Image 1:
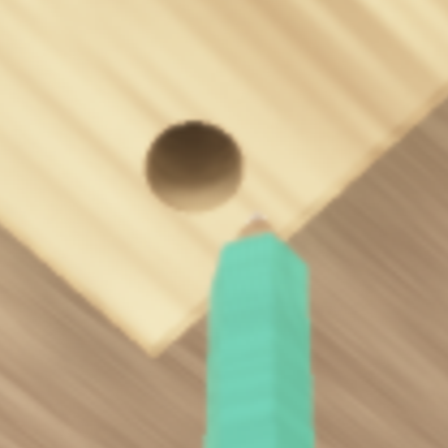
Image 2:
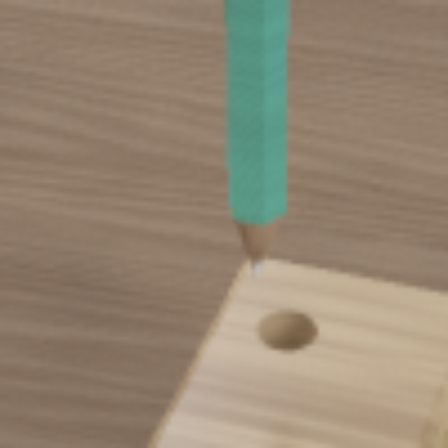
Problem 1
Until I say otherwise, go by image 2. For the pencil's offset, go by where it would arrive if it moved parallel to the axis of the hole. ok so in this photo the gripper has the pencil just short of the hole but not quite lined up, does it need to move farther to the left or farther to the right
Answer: farther to the right
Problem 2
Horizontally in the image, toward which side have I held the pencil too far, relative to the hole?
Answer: The left.
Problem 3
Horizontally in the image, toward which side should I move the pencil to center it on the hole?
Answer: The right.
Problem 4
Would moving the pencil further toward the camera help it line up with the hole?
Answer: No
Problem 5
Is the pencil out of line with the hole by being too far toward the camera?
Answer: Yes
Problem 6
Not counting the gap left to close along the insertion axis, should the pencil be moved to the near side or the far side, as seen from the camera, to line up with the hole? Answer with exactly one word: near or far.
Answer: far
